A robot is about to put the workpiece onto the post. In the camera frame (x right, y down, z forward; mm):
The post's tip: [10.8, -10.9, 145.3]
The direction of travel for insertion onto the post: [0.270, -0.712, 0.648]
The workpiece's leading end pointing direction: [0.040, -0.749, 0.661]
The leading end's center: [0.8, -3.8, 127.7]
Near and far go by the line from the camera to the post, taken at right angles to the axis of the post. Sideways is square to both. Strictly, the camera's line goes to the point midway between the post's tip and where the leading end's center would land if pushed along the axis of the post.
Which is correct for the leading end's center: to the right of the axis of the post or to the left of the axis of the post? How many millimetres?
6.6 mm left
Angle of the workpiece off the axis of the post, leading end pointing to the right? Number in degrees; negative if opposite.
-13
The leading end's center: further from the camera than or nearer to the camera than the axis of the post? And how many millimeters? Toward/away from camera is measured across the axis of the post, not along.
7.0 mm nearer
